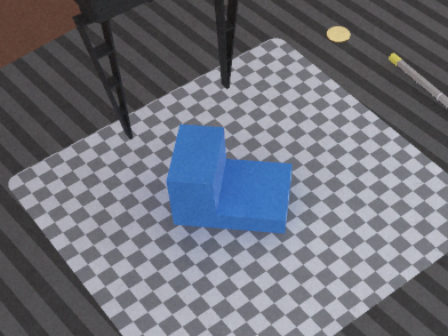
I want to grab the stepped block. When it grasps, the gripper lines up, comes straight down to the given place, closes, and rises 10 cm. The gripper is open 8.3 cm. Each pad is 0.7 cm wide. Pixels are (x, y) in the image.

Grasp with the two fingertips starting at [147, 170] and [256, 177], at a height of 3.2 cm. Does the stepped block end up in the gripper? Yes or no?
Yes
